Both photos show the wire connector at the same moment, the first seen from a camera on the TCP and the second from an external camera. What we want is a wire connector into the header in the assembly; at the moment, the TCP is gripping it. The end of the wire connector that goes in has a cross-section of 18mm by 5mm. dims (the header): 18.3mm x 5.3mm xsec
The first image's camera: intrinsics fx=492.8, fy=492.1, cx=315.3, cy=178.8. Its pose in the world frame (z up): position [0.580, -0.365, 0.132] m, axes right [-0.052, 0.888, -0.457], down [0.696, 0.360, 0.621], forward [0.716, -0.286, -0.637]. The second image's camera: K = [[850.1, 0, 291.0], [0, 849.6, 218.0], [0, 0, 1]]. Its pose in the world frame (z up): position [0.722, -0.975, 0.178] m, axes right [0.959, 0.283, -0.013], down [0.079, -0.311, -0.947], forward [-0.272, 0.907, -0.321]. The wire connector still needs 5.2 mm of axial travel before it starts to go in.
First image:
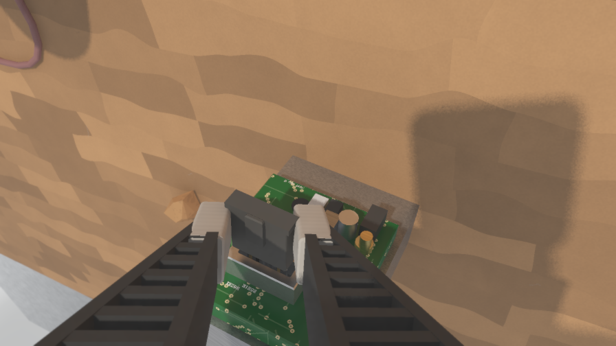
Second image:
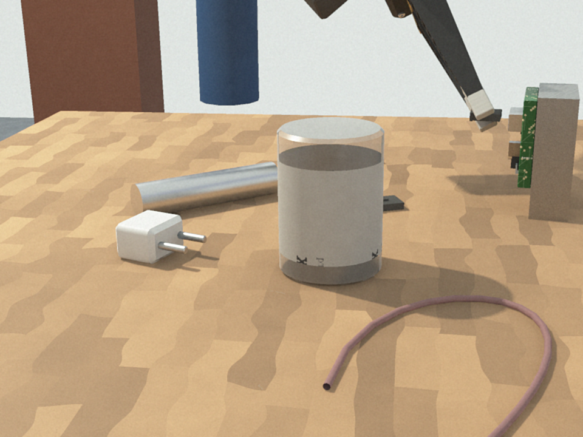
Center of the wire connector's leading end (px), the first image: [262, 252]
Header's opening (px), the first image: [267, 258]
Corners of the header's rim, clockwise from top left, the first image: [246, 240], [298, 264], [290, 277], [237, 252]
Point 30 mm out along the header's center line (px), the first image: [265, 190]
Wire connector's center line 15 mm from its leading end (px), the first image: [261, 220]
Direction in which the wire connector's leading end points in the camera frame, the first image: [-0.06, 0.69, 0.72]
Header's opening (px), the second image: [509, 119]
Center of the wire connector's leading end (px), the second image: [501, 115]
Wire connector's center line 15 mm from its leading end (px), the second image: [477, 114]
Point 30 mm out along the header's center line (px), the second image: [462, 116]
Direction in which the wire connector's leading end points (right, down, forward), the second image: [0.96, 0.08, -0.28]
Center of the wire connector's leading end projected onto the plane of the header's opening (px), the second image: [509, 115]
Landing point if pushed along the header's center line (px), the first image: [263, 263]

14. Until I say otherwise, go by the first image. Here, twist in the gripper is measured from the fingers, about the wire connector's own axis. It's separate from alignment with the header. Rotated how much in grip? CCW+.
-30.0°

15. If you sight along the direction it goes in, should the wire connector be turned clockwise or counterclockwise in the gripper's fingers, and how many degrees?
Counterclockwise, 30.0 degrees

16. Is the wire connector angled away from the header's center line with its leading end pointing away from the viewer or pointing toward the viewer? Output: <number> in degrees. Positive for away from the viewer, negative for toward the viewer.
0.3

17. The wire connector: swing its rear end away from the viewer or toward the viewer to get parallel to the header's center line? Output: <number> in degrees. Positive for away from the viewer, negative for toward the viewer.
0.3

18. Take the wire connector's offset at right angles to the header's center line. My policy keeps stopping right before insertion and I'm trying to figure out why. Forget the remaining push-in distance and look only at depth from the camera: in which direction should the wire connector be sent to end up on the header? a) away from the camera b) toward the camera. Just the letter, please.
a

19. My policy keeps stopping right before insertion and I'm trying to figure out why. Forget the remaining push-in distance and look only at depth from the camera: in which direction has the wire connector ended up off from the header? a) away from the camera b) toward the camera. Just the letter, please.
b

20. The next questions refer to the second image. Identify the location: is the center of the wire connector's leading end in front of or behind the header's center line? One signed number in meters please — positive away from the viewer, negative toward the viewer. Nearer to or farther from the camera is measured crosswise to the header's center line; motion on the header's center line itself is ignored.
-0.0007

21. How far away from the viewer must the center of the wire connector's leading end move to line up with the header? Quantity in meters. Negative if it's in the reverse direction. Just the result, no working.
0.0007

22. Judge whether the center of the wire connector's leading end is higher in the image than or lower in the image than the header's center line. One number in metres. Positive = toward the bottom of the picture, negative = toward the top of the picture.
-0.0021

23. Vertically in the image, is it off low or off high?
High
